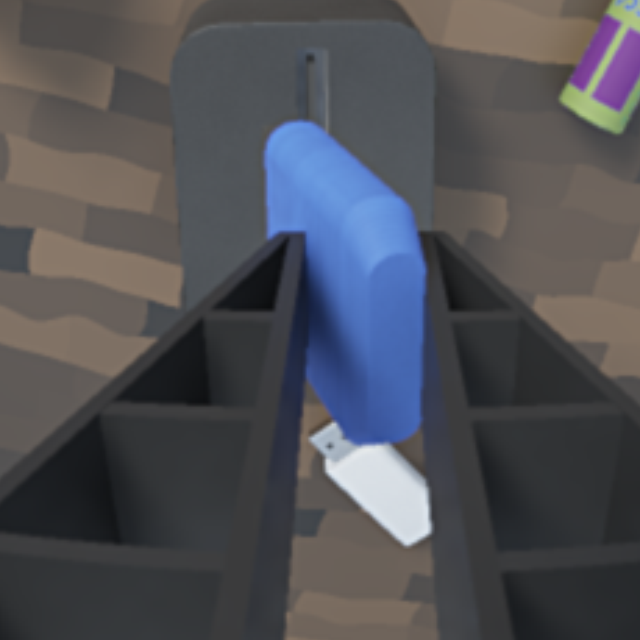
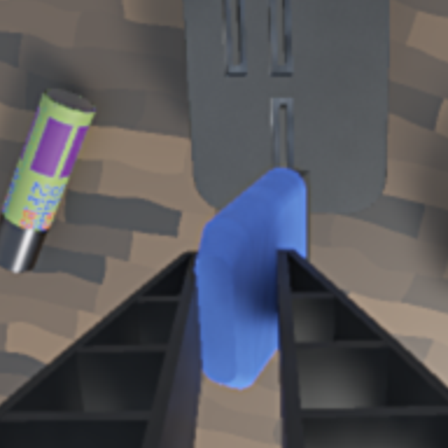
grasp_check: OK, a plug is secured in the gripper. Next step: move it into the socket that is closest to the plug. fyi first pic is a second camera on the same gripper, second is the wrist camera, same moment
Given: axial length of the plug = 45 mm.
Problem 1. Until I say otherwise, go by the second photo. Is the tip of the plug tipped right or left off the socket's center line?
Right
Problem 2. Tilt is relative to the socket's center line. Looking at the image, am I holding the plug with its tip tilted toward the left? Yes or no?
No
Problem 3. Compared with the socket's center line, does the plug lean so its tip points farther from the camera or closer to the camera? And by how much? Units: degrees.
Closer, 4°
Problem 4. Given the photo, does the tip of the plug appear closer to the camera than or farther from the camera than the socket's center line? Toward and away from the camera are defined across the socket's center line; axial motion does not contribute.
Farther
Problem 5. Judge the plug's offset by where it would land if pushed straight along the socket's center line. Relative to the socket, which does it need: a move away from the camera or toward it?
toward
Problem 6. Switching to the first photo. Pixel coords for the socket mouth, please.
x=312, y=115
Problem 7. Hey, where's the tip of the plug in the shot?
x=283, y=213
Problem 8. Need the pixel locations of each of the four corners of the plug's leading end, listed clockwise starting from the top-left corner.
x=261, y=125, x=299, y=121, x=304, y=294, x=267, y=299
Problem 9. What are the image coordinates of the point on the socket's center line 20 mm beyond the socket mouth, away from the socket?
x=316, y=145
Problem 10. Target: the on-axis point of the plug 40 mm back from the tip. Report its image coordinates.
x=379, y=333
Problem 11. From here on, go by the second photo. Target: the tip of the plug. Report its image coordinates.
x=297, y=231
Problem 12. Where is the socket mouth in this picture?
x=282, y=147
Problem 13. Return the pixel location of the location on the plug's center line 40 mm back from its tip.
x=227, y=309
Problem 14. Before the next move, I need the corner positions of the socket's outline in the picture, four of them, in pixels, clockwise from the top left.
x=270, y=98, x=293, y=98, x=294, y=195, x=272, y=195
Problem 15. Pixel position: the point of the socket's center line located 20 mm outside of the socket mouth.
x=278, y=166
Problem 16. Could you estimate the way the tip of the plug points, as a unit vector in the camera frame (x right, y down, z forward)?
[0.39, -0.48, 0.78]
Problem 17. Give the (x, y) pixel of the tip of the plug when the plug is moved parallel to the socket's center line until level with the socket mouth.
x=307, y=158
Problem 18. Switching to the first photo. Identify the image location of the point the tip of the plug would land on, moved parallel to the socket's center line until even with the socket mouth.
x=278, y=101
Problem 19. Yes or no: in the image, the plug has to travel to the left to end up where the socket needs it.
No
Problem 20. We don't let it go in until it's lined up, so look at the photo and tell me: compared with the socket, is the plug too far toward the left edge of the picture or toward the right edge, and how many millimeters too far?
Toward the left edge, 7 mm
